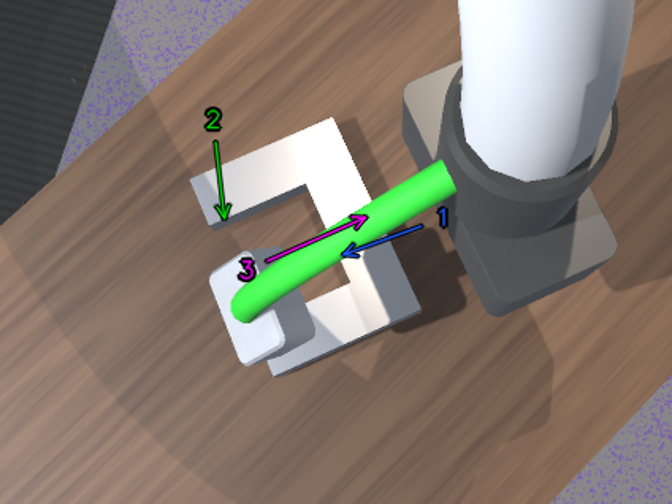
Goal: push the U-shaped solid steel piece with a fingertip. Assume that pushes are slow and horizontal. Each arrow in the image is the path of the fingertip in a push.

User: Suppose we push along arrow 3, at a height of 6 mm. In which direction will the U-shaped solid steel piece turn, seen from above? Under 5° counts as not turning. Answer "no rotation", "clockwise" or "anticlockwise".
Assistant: no rotation

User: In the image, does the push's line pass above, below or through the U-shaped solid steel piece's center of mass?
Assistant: Through it

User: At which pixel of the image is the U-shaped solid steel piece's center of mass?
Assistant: (317, 240)

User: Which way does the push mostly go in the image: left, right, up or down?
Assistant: right

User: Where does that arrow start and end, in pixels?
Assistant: From (266, 261) to (365, 217)
